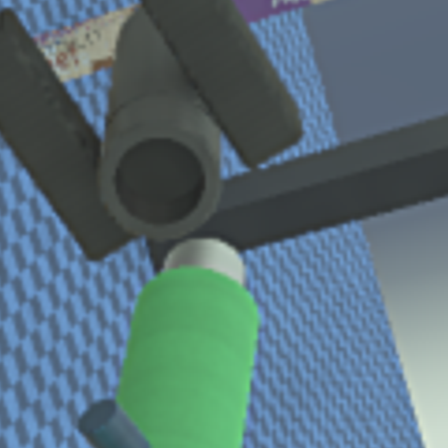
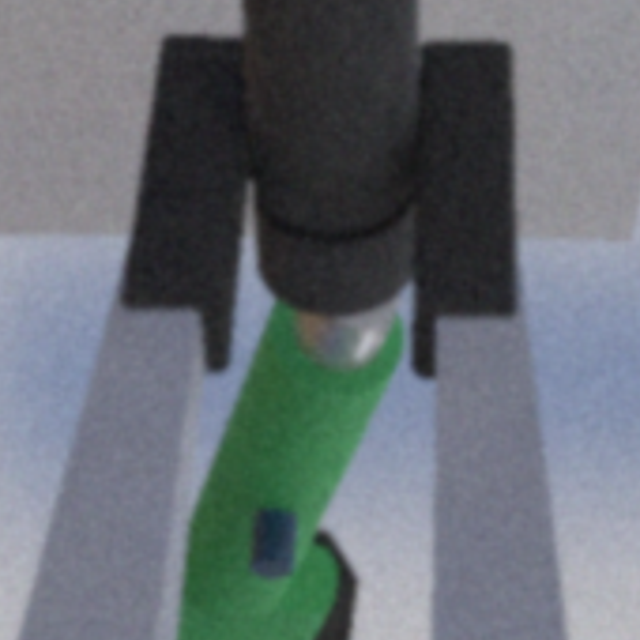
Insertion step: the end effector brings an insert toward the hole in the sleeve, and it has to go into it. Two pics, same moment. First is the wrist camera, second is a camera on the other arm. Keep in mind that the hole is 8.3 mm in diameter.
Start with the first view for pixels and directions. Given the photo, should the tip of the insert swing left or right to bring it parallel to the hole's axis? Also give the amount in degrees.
left, 5.3°
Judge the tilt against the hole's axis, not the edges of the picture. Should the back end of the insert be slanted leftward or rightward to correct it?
It should be slanted rightward.
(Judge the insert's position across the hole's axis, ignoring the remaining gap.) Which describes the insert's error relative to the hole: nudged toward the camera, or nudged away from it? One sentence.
It's nudged away from the camera.
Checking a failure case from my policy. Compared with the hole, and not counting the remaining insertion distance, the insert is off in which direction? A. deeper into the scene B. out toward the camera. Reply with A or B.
A
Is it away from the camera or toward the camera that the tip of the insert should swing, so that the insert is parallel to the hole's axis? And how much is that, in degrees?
away, 17.4°
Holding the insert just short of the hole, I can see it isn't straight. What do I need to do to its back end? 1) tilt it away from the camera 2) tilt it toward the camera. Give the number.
2
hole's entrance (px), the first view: (159, 181)
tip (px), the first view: (204, 269)
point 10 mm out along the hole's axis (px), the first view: (157, 220)
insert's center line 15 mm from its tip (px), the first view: (185, 382)
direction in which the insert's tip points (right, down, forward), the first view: [0.13, -0.76, 0.63]
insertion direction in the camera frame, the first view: [0.03, -0.54, 0.84]
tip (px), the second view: (356, 287)
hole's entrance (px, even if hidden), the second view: (336, 261)
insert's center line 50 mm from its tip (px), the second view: (234, 562)
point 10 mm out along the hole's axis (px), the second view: (338, 356)
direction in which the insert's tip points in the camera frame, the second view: [0.23, -0.62, -0.75]
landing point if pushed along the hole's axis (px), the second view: (354, 200)
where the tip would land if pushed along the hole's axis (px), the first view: (205, 232)
